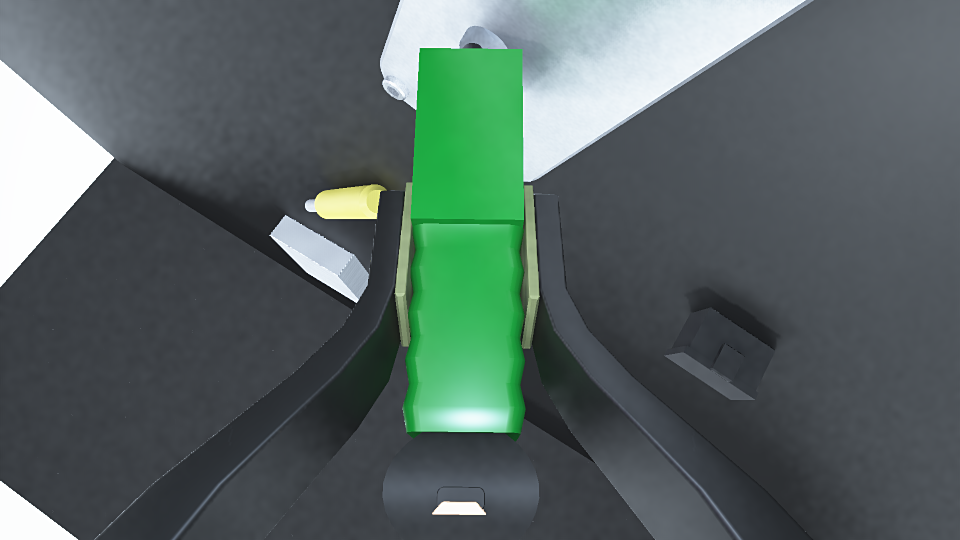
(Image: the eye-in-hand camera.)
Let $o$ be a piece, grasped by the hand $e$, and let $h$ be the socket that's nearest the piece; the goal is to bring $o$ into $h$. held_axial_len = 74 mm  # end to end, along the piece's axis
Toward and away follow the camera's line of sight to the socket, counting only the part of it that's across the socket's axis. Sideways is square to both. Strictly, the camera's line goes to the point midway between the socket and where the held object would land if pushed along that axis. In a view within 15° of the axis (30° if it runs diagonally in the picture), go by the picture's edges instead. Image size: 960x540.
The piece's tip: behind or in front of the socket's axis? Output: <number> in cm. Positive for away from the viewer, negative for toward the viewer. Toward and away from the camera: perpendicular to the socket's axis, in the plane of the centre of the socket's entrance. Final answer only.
-0.03

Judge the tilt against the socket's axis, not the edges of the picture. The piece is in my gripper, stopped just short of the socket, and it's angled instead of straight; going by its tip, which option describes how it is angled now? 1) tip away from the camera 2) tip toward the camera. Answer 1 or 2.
1

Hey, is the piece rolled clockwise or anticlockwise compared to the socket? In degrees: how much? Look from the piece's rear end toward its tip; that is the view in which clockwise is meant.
anticlockwise, 20 deg

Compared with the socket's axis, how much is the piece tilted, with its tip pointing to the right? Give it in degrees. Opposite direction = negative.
-28

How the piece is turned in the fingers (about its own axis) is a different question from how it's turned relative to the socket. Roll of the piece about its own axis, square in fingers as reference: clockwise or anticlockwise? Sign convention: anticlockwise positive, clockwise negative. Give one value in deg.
1
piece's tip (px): [472, 52]
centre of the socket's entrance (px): [484, 51]
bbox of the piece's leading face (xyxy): [462, 43, 482, 62]
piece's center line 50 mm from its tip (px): [466, 358]
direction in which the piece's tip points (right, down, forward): [0.01, -0.94, 0.33]
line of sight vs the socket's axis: 60 deg
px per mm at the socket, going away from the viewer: 3.1
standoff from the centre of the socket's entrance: 0.16 cm
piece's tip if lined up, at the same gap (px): [478, 59]
